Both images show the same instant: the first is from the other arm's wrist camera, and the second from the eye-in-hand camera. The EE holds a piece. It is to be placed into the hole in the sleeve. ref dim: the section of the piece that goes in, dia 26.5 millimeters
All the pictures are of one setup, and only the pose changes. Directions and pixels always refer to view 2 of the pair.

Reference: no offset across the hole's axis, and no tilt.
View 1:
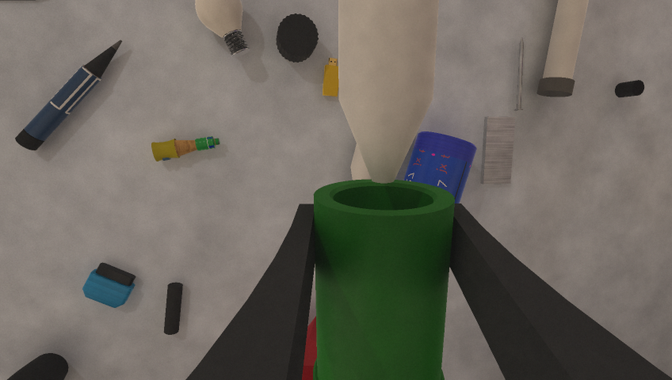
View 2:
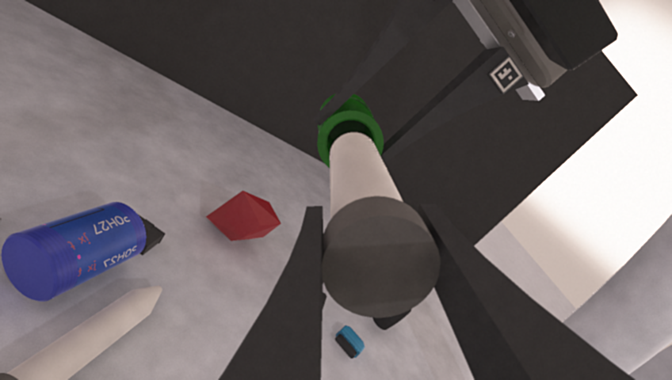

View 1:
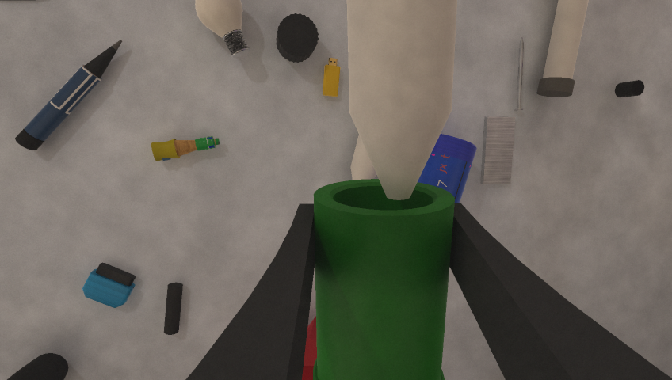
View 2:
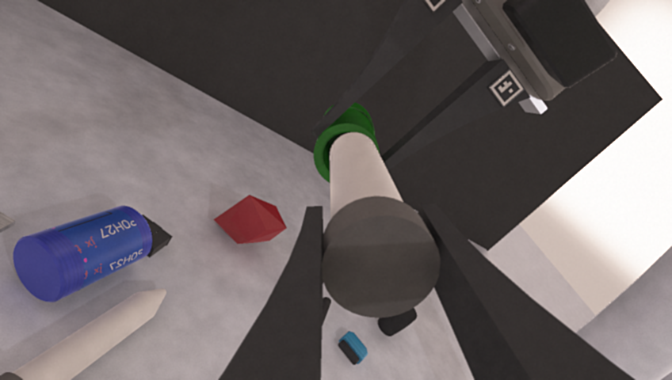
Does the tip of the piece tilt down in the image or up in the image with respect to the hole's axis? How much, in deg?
0°
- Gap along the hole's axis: 1.1 mm

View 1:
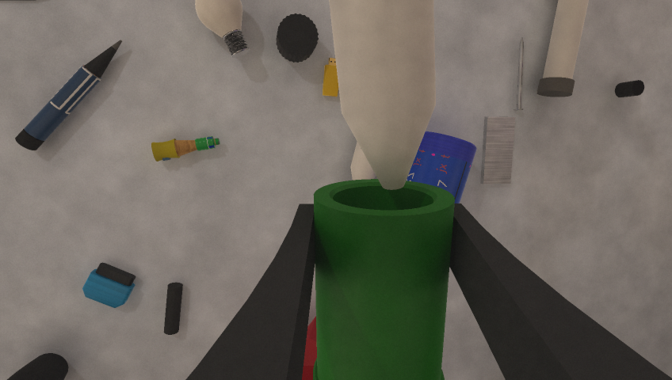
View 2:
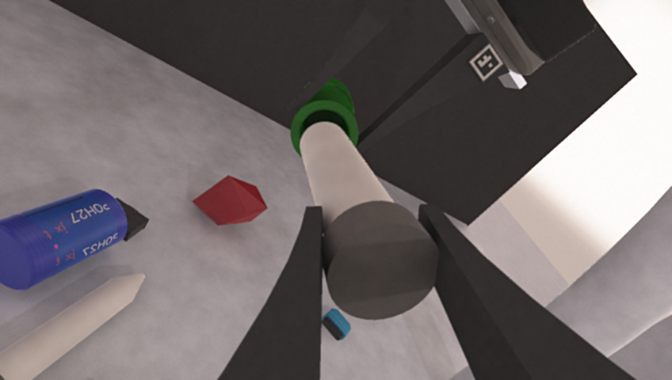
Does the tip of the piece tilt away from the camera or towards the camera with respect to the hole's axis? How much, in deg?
0°
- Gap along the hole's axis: 2.1 mm
